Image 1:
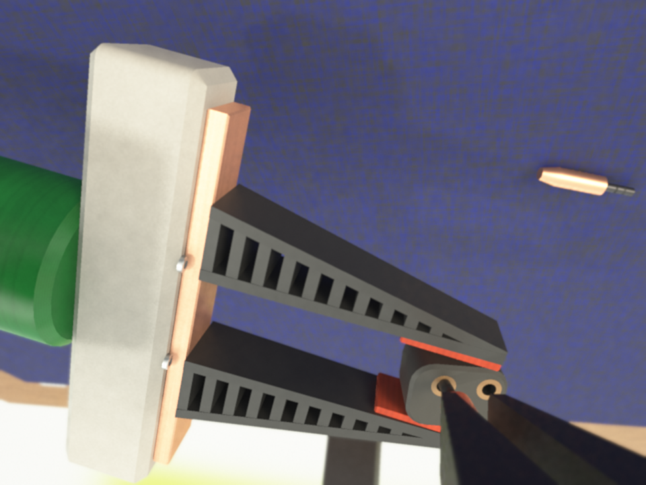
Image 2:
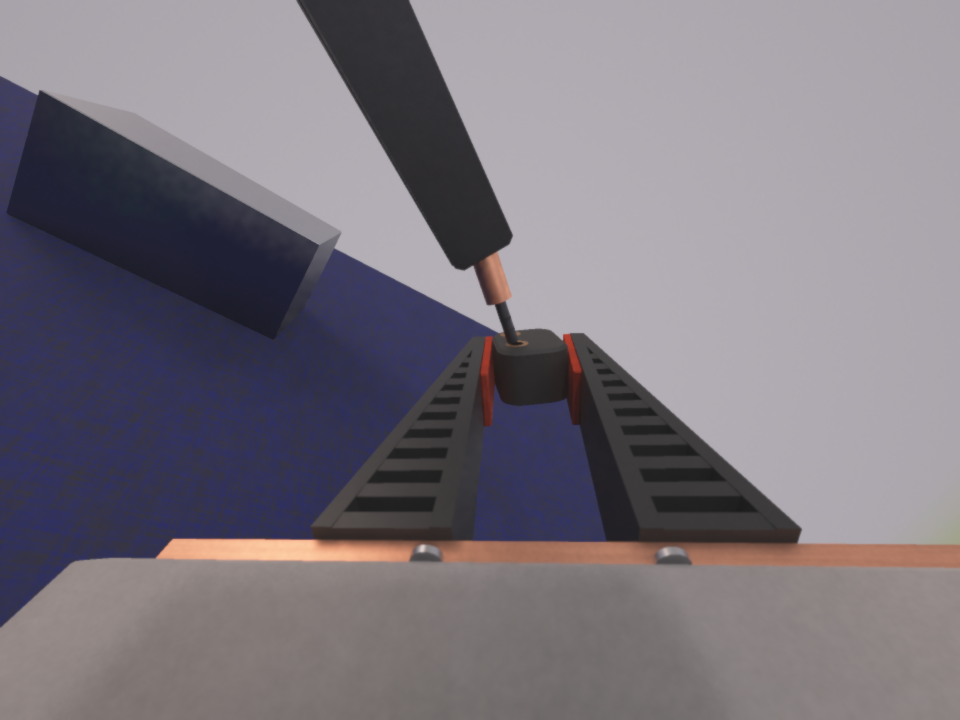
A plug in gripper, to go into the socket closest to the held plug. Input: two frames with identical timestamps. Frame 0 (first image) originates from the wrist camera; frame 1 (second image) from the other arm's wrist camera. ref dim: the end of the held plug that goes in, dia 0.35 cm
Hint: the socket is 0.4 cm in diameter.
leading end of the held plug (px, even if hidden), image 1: (444, 384)
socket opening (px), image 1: (443, 386)
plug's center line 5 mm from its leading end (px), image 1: (448, 391)
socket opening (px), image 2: (516, 343)
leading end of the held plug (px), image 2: (513, 342)
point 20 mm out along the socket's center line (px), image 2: (513, 278)
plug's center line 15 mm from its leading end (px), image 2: (498, 297)
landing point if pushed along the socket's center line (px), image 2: (513, 344)
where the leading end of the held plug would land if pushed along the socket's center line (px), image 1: (443, 383)
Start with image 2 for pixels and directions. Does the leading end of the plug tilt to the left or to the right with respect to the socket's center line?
right
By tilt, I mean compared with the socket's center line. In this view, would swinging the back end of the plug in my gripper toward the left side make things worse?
Yes
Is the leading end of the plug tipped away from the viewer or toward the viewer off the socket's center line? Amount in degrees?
4 deg away
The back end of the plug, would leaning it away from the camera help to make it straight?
Yes
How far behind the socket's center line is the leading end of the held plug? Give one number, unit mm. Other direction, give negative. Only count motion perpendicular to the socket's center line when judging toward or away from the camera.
0
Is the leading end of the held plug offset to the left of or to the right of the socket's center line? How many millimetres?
1 mm left
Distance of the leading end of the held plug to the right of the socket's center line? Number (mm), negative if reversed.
-1
